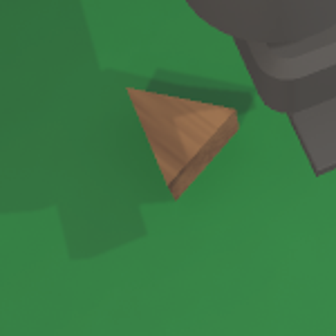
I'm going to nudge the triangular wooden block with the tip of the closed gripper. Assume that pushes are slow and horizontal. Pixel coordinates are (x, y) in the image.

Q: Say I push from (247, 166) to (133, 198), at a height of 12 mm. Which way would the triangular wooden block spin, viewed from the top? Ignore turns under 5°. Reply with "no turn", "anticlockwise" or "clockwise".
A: clockwise

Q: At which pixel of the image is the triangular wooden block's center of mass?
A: (179, 135)

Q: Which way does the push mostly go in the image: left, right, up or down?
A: left
